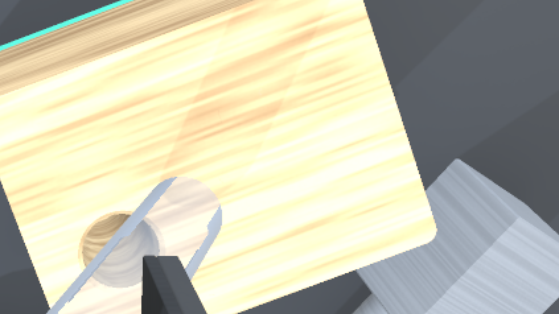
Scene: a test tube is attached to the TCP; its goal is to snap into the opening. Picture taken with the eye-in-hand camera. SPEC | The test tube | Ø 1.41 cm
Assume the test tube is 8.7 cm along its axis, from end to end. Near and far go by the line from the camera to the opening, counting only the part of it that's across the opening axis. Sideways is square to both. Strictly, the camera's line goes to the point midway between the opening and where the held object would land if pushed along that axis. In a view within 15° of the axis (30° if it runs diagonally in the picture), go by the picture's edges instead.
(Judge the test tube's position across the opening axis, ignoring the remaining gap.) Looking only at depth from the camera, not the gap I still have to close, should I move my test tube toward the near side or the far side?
Toward the far side.
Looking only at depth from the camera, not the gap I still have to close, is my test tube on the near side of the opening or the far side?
It's on the near side.
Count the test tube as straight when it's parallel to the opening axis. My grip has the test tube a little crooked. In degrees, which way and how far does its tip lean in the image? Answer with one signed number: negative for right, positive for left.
-21°
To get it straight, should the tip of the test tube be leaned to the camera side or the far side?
Lean it 14° to the camera side.
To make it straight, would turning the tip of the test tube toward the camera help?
Yes
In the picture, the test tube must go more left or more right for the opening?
More left
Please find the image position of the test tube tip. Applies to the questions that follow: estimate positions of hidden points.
(185, 212)
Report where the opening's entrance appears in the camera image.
(121, 252)
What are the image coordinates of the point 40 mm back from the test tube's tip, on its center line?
(130, 288)
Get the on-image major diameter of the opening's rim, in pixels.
78 px
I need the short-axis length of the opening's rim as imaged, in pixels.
74 px
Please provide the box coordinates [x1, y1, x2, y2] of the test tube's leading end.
[151, 179, 219, 245]
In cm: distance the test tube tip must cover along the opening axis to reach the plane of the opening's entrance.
0.53 cm
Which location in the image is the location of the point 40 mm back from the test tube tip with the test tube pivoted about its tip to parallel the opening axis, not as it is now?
(248, 297)
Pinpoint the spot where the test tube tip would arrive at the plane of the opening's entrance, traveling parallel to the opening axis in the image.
(178, 203)
